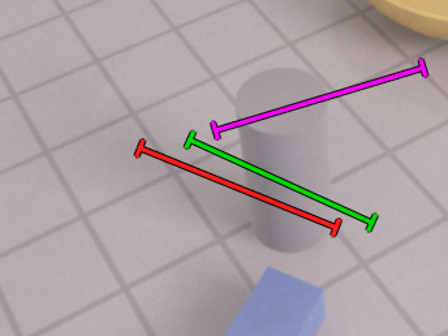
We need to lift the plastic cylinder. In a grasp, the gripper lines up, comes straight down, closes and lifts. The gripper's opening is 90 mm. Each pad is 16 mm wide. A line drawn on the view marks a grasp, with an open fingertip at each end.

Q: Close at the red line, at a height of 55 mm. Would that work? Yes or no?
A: No
